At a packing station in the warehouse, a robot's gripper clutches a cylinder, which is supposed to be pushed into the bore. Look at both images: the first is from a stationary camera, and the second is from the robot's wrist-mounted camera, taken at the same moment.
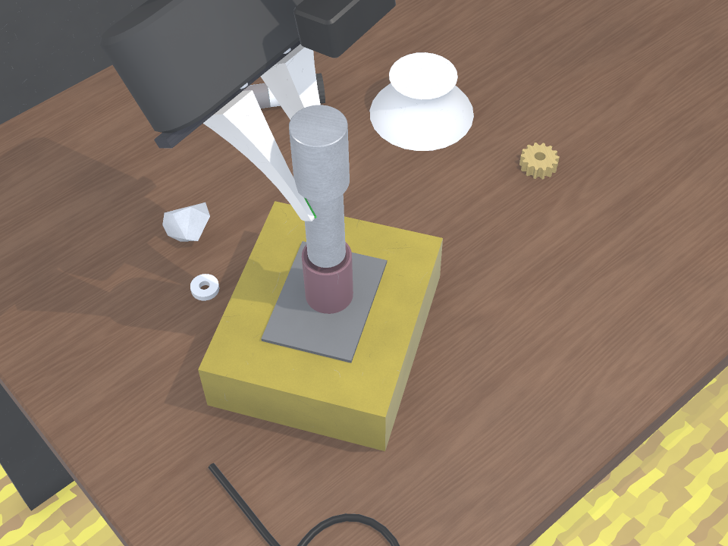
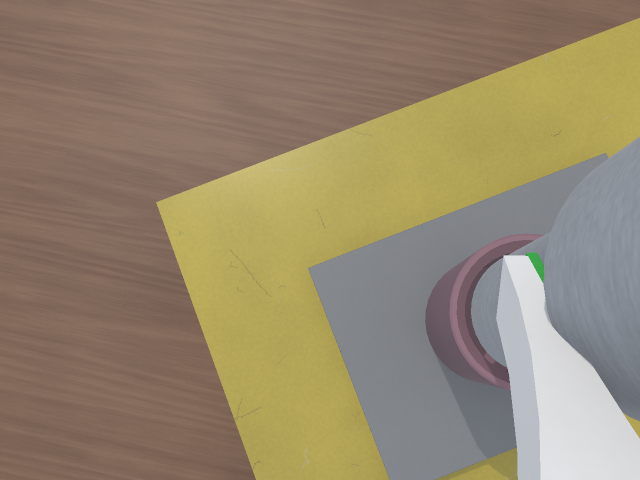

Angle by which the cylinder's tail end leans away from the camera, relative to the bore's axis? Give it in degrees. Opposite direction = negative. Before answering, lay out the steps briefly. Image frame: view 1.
If it were straight, the cylinder would be seen about 38° from end-on
It's seen about 38° from end-on
Its tail end leans 38 - 38 = 0°
=> 0
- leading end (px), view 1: [326, 252]
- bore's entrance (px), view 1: [326, 254]
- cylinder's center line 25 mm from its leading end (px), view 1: [324, 226]
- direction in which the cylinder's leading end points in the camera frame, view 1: [0.01, 0.60, 0.80]
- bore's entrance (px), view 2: [530, 312]
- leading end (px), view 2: [532, 312]
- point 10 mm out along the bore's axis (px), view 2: [544, 309]
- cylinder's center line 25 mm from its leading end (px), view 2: [573, 304]
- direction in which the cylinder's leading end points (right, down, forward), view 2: [0.02, 0.14, 0.99]
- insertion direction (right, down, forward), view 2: [0.02, 0.14, 0.99]
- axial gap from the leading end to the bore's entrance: 2.2 mm
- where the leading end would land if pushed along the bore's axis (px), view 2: [529, 312]
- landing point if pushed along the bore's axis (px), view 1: [326, 254]
